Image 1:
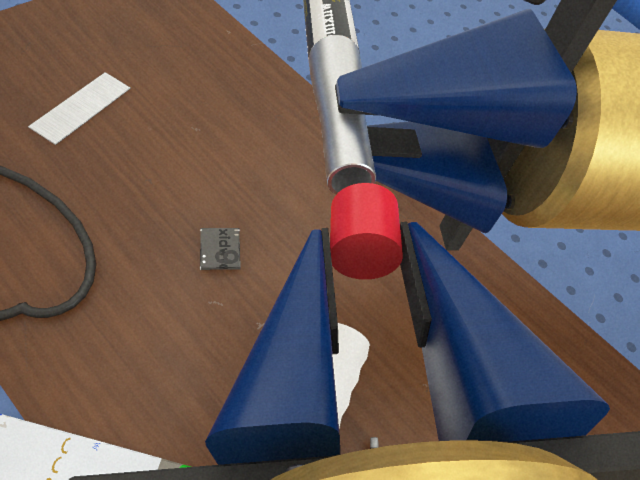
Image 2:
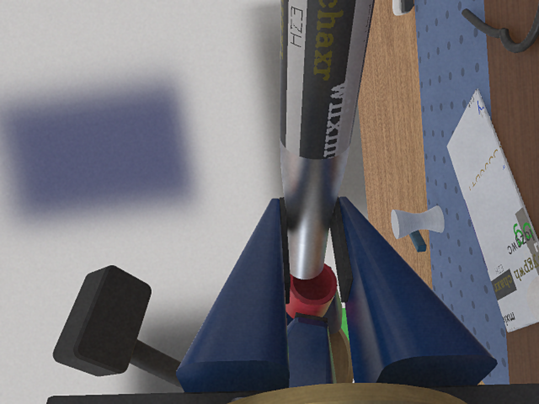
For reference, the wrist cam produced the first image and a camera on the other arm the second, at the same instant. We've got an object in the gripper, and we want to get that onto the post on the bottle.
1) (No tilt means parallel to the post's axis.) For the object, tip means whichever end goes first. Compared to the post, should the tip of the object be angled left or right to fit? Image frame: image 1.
Left.
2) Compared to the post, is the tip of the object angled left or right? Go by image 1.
Right.
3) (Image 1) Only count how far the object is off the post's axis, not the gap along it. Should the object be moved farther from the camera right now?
No
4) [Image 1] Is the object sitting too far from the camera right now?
Yes
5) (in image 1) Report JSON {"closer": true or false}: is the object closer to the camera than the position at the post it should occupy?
{"closer": false}
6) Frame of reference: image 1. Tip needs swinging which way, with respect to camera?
Toward the camera.
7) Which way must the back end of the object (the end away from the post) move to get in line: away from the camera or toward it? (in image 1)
Away from the camera
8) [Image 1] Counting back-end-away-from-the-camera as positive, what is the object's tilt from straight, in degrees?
-6.6 degrees
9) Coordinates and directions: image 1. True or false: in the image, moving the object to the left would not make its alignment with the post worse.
True
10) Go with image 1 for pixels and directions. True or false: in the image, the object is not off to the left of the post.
True
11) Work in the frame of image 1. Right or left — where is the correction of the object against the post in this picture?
Left
